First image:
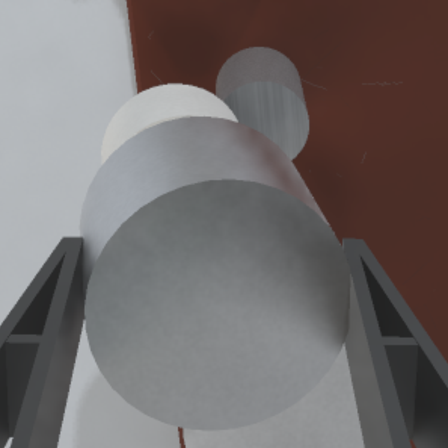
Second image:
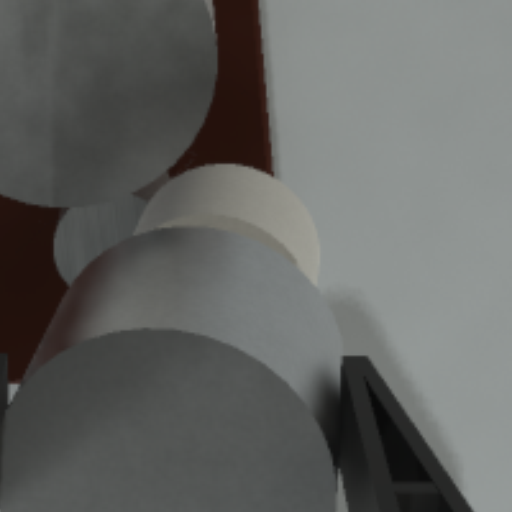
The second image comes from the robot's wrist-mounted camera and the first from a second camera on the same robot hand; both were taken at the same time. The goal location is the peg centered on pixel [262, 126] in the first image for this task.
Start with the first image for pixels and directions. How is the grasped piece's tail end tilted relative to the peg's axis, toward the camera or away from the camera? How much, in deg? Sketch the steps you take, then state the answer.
Leading end at (173, 153)
50 mm back along its center line: (210, 273)
If it were straight, that would be at (160, 285)
The difference has a component of 10.6 px toward the camera
At about 6.89 px/mm, that's 10.6 / 6.89 = 1.5 mm
Its tail end leans asin(1.5 / 50) = 2° that way, so its leading end points away from the camera
=> 2 degrees toward
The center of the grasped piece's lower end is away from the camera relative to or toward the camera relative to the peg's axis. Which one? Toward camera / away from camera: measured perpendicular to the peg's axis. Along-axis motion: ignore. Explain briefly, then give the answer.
The first image: leading end at (173, 153), peg at (262, 126)
The second image: leading end at (227, 250), peg at (113, 248)
Let g be the gap along the axis, d the offset away from the first image's camera, and s the offset to the right in the first image
s ≈ -15.6 mm
In the first image it looks 3.0 mm out along the axis: 0.33 g + 0.94 d + 0.1 s = 3.0
In the second image it looks -1.4 mm out along the axis: 0.36 g - 0.93 d + 0.11 s = -1.4
Solving: g = 7.0 mm, d = 2.4 mm
=> Away
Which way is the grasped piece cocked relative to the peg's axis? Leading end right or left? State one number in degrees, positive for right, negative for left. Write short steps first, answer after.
Leading end at (173, 153)
50 mm back along its center line: (210, 273)
If it were straight, that would be at (160, 285)
The difference has a component of 50.0 px right
At about 7.52 px/mm, that's 50.0 / 7.52 = 6.6 mm
Its tail end leans asin(6.6 / 50) = 8° that way, so its leading end points left
=> -8
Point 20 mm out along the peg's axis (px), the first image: (266, 167)
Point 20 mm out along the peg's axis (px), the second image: (106, 304)
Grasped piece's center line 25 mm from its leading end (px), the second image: (205, 330)
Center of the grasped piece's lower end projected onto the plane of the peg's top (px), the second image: (225, 232)
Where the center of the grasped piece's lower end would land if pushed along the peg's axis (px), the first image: (174, 138)
